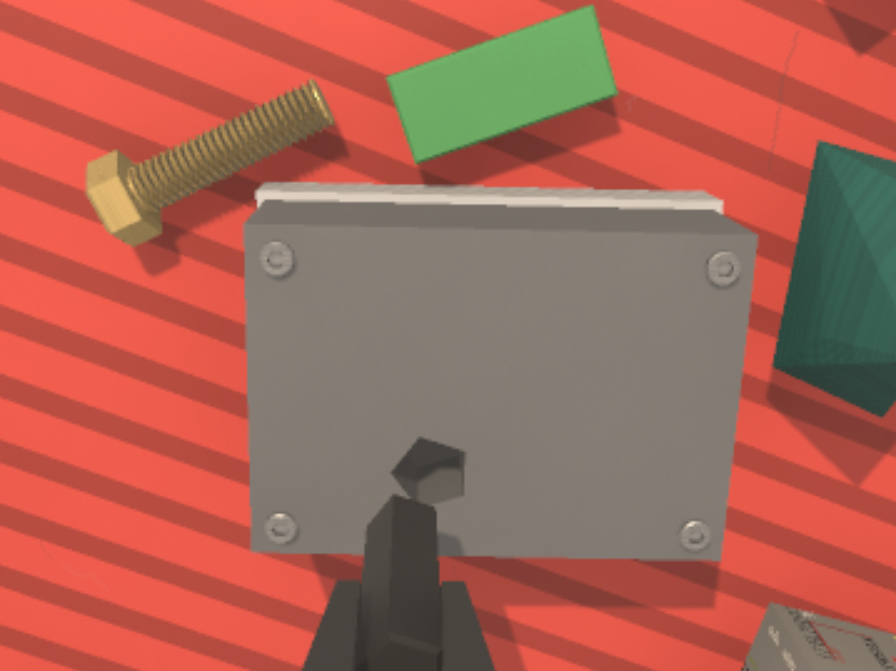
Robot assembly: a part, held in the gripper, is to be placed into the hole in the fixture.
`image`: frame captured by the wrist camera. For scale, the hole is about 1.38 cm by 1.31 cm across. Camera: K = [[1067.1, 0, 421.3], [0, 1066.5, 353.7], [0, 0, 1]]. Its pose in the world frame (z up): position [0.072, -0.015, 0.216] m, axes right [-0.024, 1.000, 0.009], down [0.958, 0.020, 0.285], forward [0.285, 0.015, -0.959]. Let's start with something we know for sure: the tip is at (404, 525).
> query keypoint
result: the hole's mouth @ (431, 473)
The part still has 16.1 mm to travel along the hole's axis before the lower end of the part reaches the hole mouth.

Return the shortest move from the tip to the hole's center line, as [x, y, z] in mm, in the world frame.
[-2.4, 4.6, 0.0]

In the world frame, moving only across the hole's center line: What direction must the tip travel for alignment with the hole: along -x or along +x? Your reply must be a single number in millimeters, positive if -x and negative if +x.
+2.4
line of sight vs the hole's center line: 23 degrees
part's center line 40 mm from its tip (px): (402, 662)
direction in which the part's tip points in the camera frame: [-0.01, -0.28, 0.96]

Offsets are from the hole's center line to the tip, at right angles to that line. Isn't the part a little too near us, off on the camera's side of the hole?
No

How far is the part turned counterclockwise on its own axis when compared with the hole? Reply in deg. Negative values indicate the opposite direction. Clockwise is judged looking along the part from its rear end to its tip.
0
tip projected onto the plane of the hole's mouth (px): (405, 485)
